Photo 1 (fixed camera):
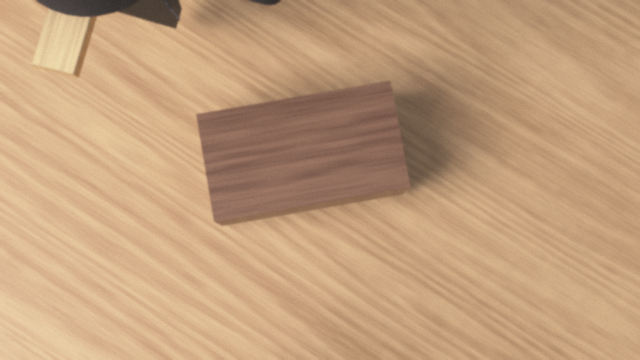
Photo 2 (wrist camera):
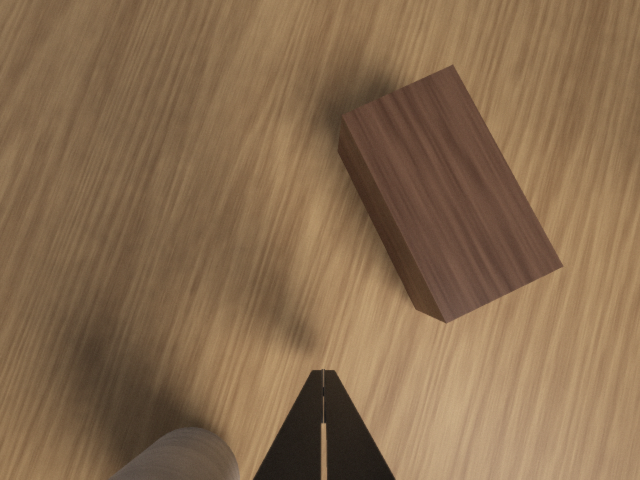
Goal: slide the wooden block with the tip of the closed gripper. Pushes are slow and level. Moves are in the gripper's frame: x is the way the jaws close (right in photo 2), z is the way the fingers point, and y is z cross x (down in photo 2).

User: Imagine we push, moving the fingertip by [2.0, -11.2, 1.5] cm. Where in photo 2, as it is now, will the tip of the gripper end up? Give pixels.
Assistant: [359, 155]

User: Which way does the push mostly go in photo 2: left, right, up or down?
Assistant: up

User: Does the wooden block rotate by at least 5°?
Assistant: Yes.
